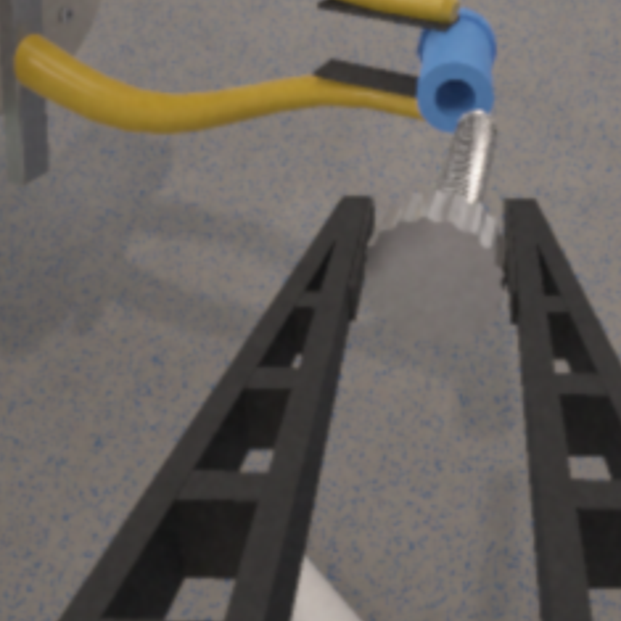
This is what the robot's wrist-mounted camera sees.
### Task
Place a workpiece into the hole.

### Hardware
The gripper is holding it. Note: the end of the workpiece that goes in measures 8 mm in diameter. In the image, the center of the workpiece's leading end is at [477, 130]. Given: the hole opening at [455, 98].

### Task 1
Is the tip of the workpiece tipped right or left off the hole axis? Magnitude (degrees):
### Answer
right, 8 degrees
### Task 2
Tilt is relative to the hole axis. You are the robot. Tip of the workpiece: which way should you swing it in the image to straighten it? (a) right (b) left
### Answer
b
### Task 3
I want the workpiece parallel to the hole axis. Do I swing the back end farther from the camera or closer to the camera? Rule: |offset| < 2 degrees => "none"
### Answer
none
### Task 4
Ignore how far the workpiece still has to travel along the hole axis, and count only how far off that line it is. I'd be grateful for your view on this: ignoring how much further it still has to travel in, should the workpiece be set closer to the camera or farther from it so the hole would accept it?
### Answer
closer
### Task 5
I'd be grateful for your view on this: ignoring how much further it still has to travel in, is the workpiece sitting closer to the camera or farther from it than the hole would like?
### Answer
farther
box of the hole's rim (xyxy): [434, 78, 476, 117]
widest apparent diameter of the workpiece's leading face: 42 px
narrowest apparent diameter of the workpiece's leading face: 38 px
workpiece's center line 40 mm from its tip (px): [439, 257]
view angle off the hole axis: 23 degrees
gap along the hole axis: 12.4 mm
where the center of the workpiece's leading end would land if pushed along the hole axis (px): [477, 102]
